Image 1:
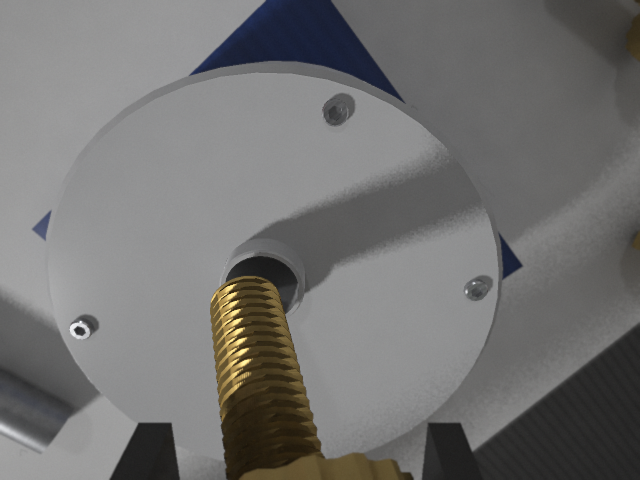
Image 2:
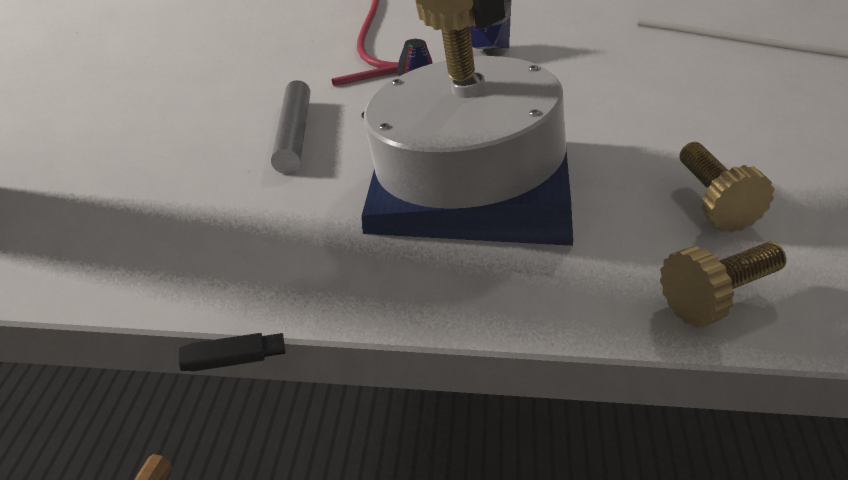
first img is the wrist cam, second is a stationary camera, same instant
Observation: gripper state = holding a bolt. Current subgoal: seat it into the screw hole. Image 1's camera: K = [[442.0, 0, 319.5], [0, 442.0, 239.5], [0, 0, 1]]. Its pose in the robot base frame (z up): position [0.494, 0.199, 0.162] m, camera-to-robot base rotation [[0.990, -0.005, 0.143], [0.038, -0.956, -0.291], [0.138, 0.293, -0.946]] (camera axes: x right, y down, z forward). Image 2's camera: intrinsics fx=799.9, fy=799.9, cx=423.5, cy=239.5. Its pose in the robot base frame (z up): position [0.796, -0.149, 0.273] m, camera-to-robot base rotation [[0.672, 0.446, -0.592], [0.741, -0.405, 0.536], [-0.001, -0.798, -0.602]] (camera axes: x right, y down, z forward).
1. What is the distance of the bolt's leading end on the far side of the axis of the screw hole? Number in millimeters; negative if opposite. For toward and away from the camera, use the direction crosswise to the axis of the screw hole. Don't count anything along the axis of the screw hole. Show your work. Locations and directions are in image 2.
Image 2: tip at [461, 72], screw hole at [467, 79]
Image 1: tip at [245, 301], screw hole at [261, 289]
Let g be the gap along the axis, d the offset away from image 2's camera, and s the offset to the right in image 2
s ≈ -2.9 mm
In image 2 it looks 4.3 mm out along the axis: 0.91 g + 0.42 d = 4.3
In image 1 it looks -3.1 mm across the axis (right is positive): -0.86 d + 0.51 s = -3.1
Solving: g = 3.9 mm, d = 1.9 mm
Final answer: 1.9
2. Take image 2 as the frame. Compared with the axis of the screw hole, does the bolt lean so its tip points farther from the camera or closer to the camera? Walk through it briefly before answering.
If it were straight, the bolt would be seen about 66° from end-on
It's seen about 46° from end-on
Its rear end leans 66 - 46 = 20° closer to the camera, so its tip points farther from the camera
Final answer: farther
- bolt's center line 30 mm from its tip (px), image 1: [267, 419]
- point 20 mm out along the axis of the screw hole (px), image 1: [251, 341]
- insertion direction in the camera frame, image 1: [-0.02, -0.39, 0.92]
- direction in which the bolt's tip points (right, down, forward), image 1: [-0.26, -0.57, 0.78]
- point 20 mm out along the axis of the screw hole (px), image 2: [463, 46]
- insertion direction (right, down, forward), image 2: [0.15, 0.80, 0.58]
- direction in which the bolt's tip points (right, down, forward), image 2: [0.14, 0.56, 0.82]
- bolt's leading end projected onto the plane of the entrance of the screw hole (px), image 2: [462, 78]
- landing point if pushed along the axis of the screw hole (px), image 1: [247, 292]
